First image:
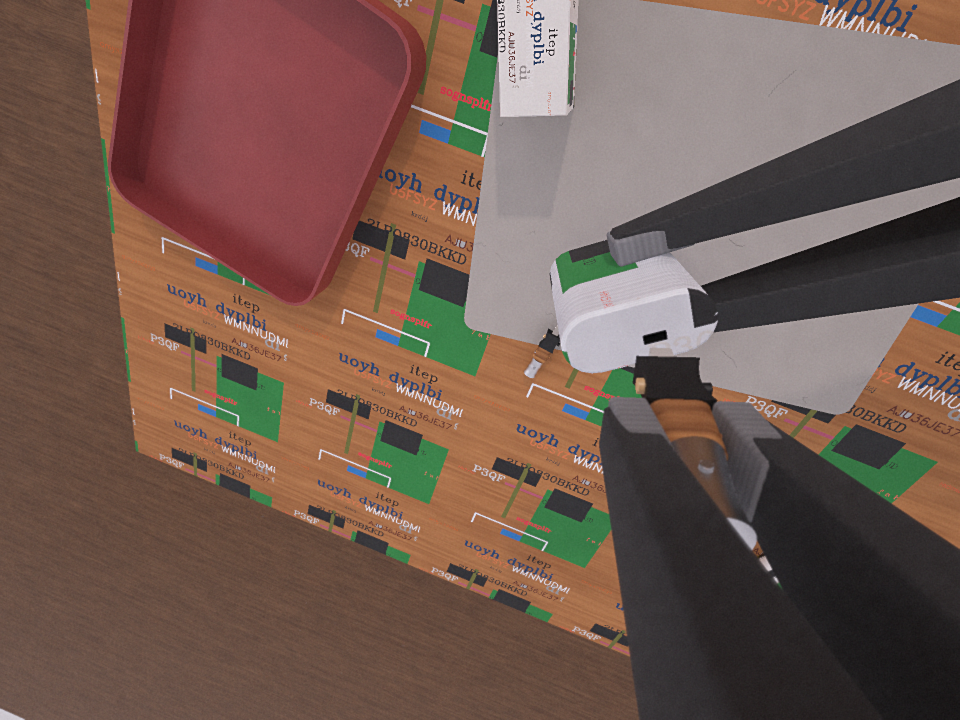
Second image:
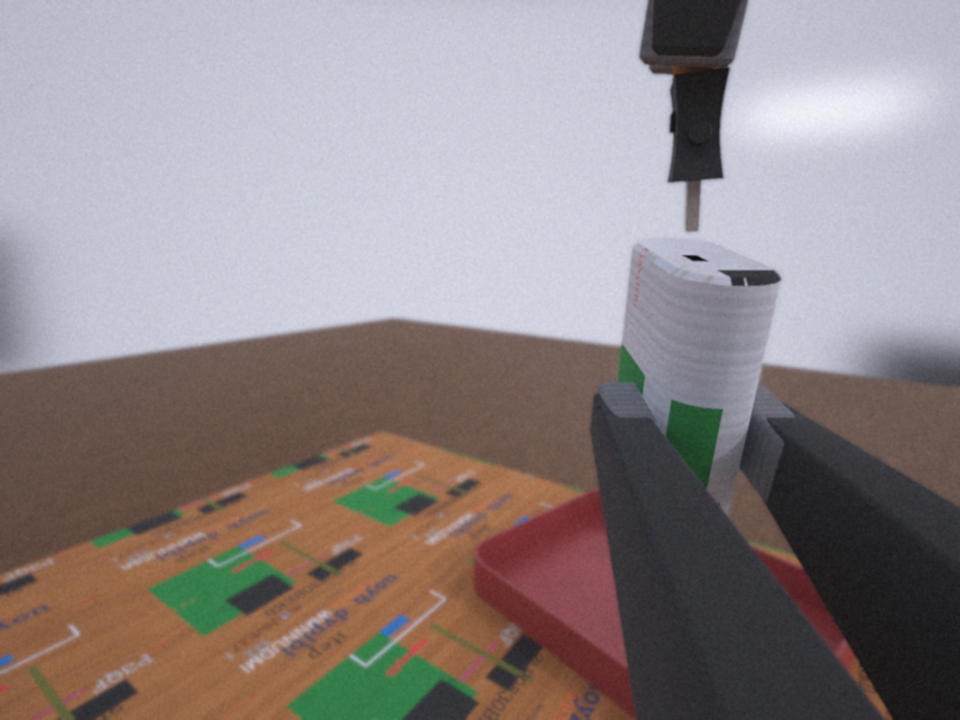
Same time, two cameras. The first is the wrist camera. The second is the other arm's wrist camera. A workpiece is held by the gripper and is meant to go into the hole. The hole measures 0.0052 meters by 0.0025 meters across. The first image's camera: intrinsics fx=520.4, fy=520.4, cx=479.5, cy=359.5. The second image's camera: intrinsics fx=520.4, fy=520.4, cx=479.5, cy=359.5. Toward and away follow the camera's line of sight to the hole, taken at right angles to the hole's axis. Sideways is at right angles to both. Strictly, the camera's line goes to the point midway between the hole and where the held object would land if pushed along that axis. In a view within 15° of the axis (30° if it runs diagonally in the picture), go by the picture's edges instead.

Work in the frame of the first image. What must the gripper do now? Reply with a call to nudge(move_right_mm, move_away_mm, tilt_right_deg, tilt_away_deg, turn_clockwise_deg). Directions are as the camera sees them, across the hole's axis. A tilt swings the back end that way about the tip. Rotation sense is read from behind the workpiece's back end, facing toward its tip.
nudge(0.5, -1.1, 6, -3, -16)
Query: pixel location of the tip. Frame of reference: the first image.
[659, 351]
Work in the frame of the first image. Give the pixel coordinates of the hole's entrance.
[655, 337]
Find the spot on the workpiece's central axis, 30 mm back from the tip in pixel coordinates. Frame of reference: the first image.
[688, 449]
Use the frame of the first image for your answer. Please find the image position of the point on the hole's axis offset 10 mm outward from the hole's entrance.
[666, 359]
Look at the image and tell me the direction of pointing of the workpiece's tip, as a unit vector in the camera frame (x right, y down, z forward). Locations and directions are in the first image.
[0.12, -0.56, 0.82]
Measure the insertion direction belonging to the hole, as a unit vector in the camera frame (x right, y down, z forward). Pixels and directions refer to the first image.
[0.06, -0.47, 0.88]
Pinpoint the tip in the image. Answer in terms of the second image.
[690, 231]
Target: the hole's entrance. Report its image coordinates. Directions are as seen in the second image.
[695, 258]
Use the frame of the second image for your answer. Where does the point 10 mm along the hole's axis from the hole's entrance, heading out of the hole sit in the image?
[705, 190]
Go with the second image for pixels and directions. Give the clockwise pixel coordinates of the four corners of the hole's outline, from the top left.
[681, 254], [696, 254], [709, 261], [693, 261]
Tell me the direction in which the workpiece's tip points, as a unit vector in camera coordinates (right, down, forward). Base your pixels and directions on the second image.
[0.08, 0.95, 0.30]
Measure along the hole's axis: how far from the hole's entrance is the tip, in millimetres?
4.1 mm
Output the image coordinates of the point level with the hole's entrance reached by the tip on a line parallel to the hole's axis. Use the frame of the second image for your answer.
[686, 257]
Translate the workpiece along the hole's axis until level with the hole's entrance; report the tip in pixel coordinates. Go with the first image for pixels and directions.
[655, 342]
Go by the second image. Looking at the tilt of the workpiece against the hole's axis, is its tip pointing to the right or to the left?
Right
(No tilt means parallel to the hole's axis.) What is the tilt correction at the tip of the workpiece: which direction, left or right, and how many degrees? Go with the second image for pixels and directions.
Left, 6°
